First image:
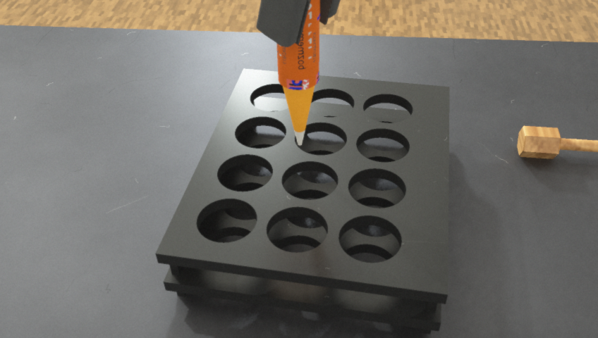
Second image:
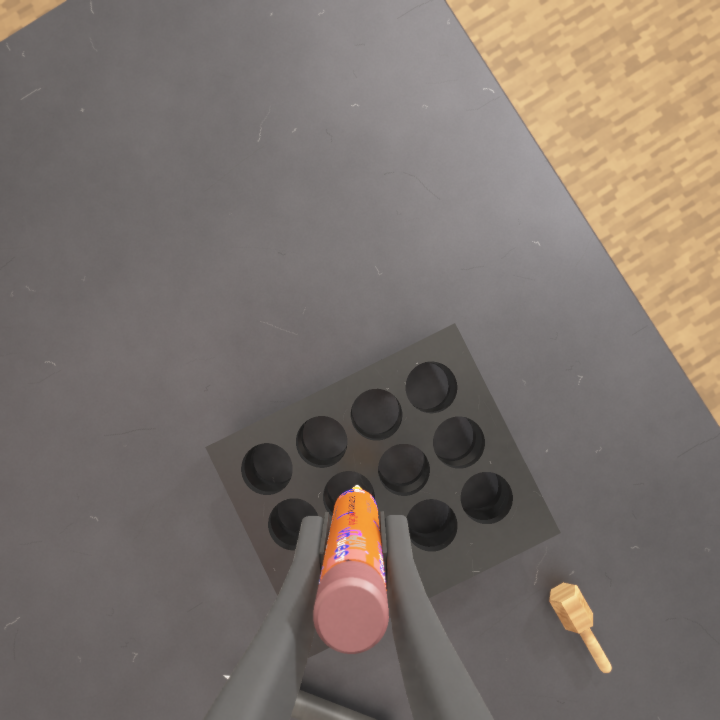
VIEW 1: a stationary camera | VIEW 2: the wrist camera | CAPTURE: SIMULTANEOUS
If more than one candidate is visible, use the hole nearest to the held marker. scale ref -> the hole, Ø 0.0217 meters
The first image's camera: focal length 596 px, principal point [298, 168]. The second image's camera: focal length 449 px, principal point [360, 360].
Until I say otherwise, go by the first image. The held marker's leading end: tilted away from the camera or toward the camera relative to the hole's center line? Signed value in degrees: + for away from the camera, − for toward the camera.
0

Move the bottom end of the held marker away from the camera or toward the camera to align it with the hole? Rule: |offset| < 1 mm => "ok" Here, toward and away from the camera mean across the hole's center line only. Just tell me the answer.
toward

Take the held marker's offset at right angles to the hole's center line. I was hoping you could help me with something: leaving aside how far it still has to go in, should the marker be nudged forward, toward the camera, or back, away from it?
forward
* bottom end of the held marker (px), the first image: [299, 144]
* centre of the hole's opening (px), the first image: [309, 179]
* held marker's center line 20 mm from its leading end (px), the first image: [299, 100]
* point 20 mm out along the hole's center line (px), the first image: [309, 139]
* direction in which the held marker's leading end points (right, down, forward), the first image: [0.02, 0.75, 0.66]
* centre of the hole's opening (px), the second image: [348, 497]
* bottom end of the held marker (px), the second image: [357, 486]
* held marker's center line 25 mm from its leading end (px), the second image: [356, 506]
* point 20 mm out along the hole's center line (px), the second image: [346, 512]
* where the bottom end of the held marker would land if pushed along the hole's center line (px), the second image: [357, 479]
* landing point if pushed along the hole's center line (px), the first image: [300, 167]

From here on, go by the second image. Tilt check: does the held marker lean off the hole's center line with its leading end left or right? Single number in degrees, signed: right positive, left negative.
0
